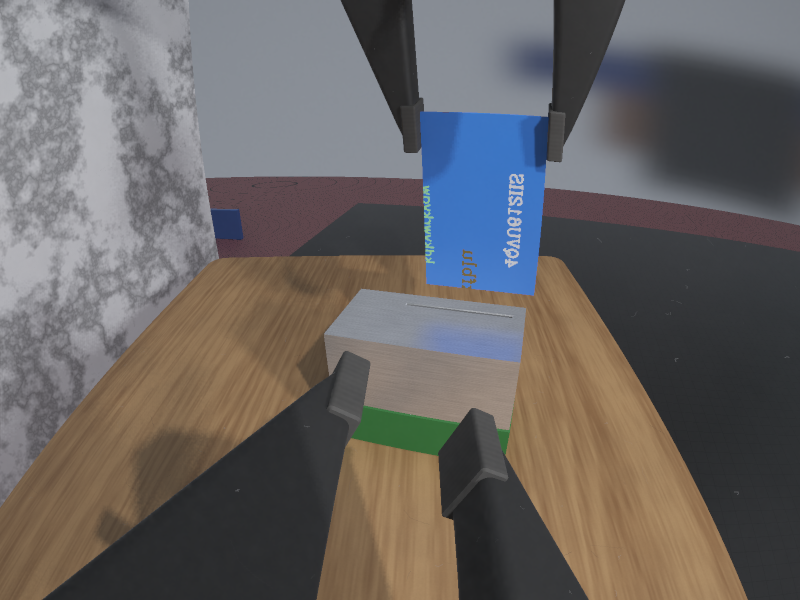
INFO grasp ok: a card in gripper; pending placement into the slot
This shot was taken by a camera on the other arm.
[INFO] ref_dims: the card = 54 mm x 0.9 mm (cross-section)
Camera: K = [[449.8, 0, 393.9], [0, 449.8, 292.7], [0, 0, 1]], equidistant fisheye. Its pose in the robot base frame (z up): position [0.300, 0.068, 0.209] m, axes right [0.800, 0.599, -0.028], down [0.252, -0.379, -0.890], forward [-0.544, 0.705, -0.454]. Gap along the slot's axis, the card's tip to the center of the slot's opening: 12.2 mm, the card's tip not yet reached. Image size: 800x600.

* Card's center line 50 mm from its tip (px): (482, 193)
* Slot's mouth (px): (458, 310)

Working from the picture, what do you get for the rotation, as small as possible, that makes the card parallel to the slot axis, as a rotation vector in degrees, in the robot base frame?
[-5, -2, 0]
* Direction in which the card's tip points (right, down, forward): [0.06, 0.84, 0.53]

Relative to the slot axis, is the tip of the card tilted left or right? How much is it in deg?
Right, 1°
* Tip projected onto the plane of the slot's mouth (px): (478, 310)

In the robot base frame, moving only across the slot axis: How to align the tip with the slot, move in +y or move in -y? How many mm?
-y, 5 mm
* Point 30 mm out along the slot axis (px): (460, 255)
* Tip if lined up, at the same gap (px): (459, 288)

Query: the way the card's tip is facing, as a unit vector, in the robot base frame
[-0.03, 0.10, -1.00]
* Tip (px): (479, 289)

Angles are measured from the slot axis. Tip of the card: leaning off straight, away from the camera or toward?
Away
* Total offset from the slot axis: 10 mm
